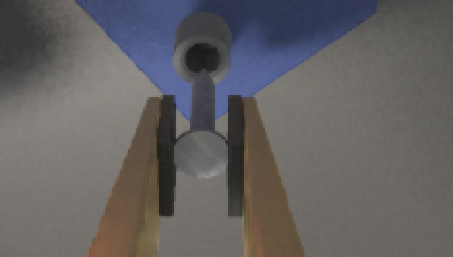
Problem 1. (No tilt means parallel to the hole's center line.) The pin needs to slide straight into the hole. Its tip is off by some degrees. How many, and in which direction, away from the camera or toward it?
1.7 degrees, toward the camera.

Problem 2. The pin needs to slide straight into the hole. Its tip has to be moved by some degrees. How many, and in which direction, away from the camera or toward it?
1.7 degrees, away from the camera.

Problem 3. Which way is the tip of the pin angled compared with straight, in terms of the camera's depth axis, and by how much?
Toward the camera, 1.7°
